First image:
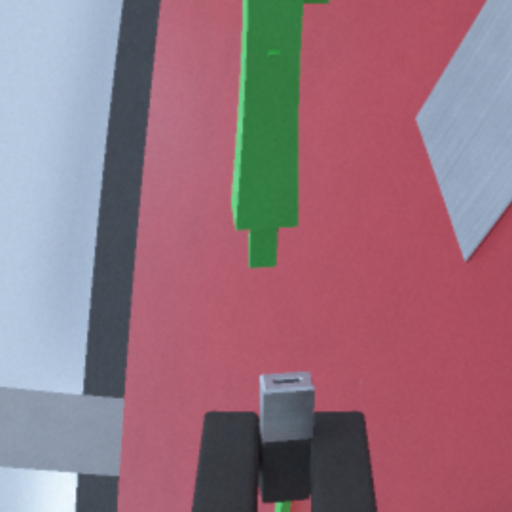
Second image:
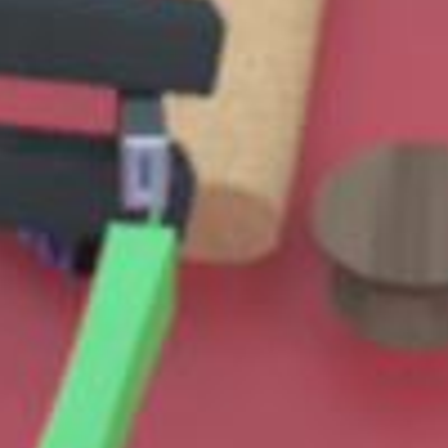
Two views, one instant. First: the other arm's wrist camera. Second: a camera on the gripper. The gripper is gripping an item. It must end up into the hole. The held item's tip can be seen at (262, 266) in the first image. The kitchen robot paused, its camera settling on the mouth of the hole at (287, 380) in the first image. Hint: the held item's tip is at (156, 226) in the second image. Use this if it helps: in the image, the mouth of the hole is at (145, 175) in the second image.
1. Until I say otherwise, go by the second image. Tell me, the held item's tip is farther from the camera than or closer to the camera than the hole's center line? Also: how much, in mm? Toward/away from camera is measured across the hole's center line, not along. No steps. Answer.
closer, 3.8 mm
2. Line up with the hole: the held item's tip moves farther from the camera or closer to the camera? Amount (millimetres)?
farther, 3.8 mm
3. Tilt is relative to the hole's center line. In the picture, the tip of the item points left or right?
right
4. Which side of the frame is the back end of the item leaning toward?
Left
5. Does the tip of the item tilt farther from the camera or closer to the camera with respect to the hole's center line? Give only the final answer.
farther
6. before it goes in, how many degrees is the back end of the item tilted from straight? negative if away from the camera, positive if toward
+2°
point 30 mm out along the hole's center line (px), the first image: (292, 195)
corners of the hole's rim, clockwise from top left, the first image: (272, 379), (300, 377), (301, 381), (273, 383)
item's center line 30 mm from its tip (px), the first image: (270, 70)
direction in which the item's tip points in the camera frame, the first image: [-0.04, 0.77, 0.64]
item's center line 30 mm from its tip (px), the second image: (102, 387)
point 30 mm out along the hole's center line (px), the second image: (160, 317)
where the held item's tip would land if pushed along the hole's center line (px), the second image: (146, 139)
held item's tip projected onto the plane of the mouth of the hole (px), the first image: (261, 382)
